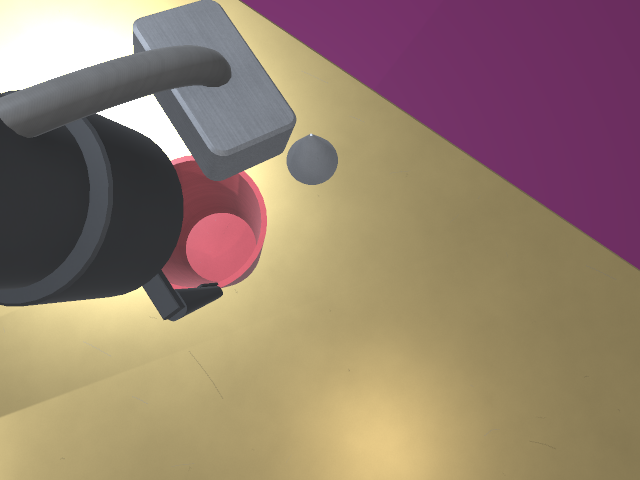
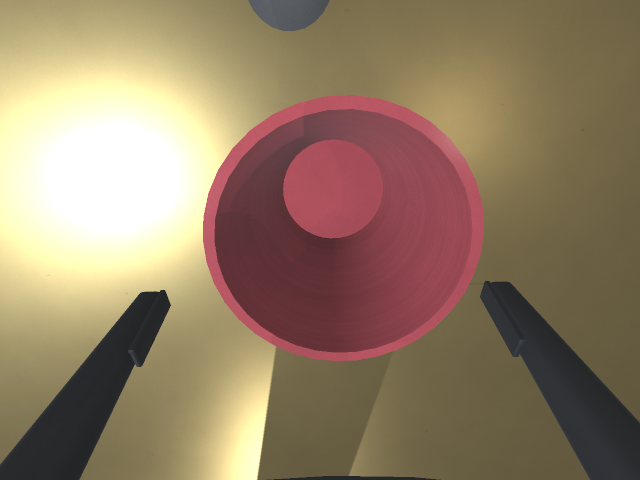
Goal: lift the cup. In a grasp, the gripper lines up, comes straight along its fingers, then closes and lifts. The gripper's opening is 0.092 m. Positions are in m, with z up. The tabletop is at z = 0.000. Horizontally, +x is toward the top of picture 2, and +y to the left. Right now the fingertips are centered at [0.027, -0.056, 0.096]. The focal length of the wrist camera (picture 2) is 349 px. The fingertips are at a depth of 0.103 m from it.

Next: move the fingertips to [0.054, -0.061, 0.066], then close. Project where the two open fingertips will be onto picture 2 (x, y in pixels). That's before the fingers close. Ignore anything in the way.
[206, 186] and [471, 178]

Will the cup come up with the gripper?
Yes.
